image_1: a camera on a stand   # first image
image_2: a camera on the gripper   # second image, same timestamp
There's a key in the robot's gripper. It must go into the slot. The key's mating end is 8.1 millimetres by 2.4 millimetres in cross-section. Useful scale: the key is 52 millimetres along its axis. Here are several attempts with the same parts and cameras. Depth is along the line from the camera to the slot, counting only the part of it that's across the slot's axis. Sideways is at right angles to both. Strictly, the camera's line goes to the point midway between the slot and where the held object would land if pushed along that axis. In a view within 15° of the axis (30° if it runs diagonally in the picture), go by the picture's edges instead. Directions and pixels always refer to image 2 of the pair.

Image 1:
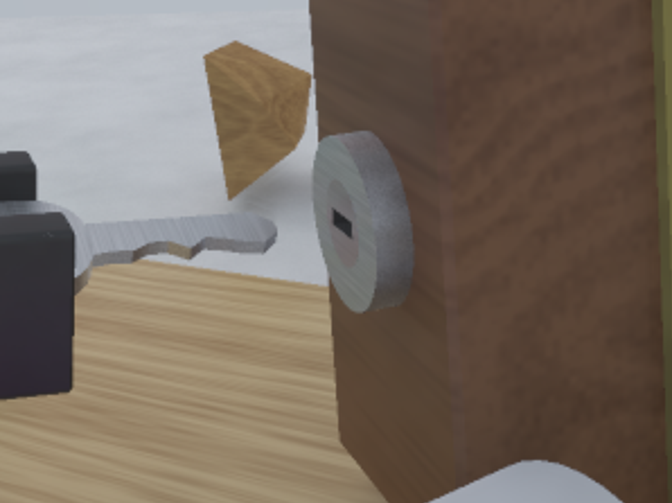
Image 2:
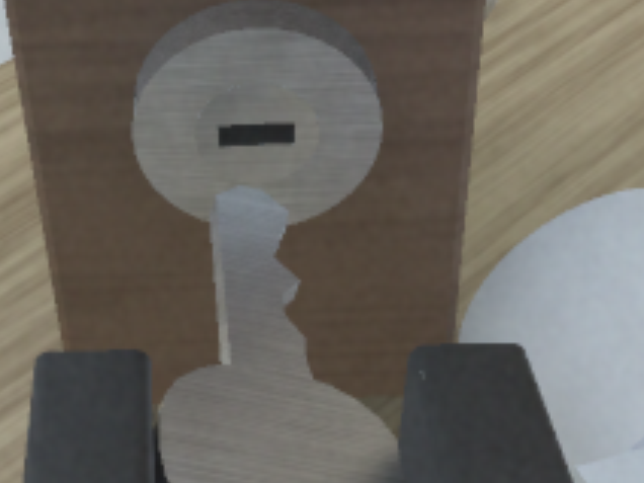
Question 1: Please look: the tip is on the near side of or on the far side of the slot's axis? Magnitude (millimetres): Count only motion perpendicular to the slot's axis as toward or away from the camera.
0.0 mm
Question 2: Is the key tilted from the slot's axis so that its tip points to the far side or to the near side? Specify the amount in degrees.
6° to the far side
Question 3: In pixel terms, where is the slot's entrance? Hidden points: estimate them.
(256, 134)

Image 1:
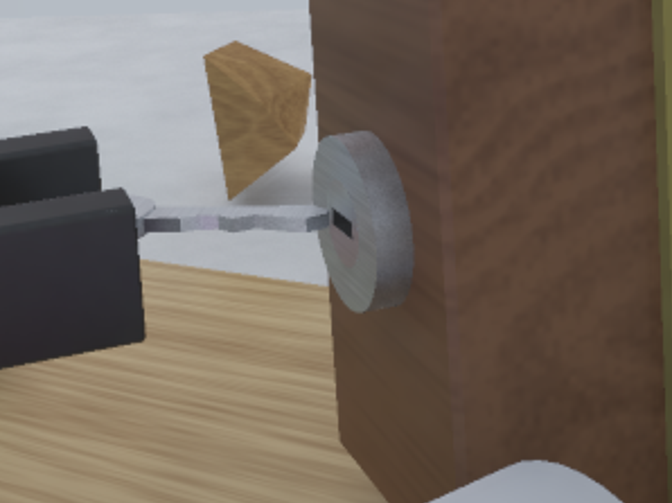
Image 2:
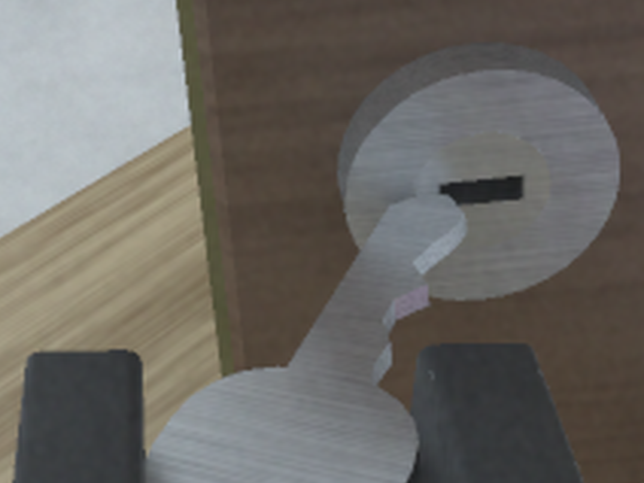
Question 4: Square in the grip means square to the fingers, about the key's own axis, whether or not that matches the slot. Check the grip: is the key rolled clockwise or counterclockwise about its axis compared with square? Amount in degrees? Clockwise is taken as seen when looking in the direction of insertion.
10° counterclockwise
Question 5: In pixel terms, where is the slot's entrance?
(481, 191)

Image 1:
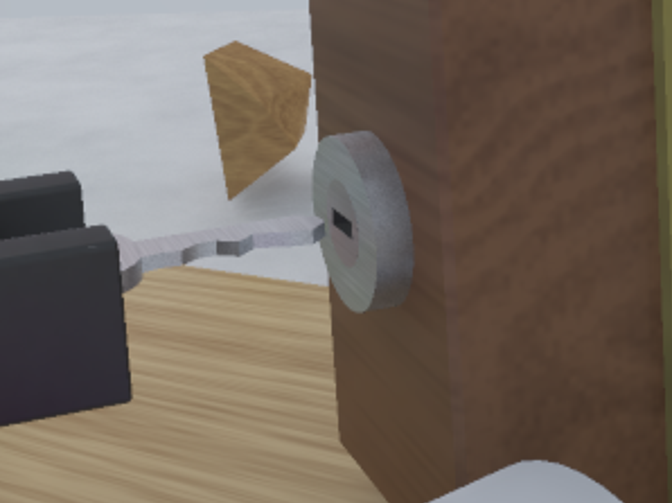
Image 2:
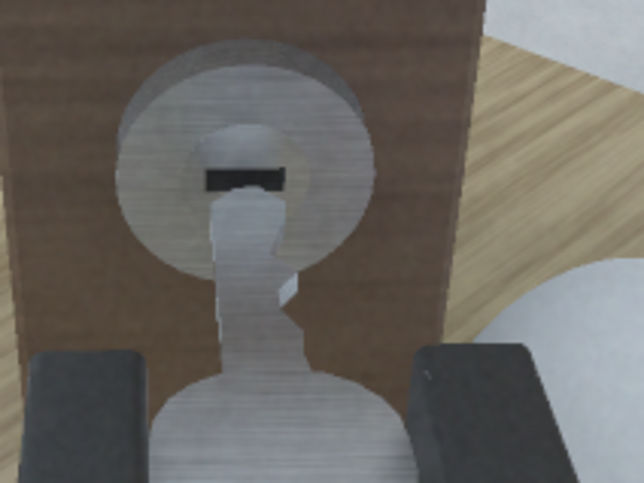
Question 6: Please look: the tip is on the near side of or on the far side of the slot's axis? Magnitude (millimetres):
0.0 mm
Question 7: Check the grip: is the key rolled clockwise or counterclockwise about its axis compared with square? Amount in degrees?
0°
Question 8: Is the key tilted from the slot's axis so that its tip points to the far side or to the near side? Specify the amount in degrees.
0°
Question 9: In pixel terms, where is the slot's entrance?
(245, 179)
